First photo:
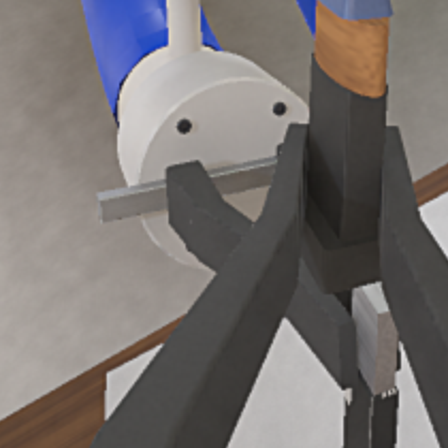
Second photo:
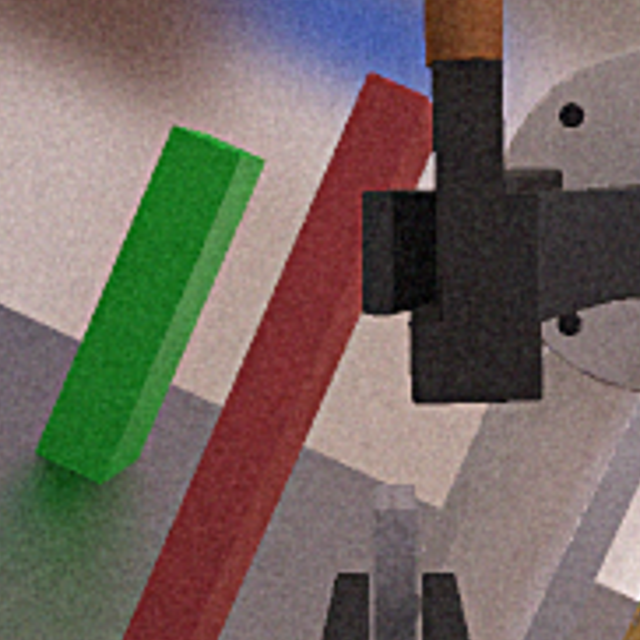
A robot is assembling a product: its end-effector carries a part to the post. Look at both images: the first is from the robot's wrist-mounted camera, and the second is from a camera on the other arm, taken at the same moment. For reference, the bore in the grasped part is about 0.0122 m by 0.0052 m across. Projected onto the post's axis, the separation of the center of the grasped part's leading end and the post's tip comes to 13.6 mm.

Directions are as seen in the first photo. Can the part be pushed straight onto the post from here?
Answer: Not yet. Tilt the part's tail end 3° to the near side, pivoting on its leading end. Shift the part 8.0 mm right and 5.7 mm to the far side. Then guide it straight on.
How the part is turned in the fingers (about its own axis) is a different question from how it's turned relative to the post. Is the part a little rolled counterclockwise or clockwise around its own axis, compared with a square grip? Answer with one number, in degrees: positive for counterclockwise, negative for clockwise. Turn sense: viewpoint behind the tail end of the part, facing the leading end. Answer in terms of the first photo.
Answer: 24
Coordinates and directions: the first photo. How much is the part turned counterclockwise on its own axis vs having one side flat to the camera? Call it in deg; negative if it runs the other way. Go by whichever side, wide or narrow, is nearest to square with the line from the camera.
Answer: 24
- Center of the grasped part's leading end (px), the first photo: [338, 252]
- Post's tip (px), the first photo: [375, 291]
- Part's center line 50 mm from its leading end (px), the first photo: [350, 12]
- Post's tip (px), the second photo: [395, 496]
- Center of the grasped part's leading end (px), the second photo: [473, 384]
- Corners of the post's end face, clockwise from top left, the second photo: [376, 484], [415, 484], [416, 509], [374, 509]
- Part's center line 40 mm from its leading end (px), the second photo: [464, 56]
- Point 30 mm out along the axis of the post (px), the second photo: [395, 252]
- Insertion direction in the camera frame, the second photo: [0.00, 1.00, 0.06]
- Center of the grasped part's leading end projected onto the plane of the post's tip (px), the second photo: [473, 493]
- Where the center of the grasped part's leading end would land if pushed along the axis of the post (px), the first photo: [336, 308]
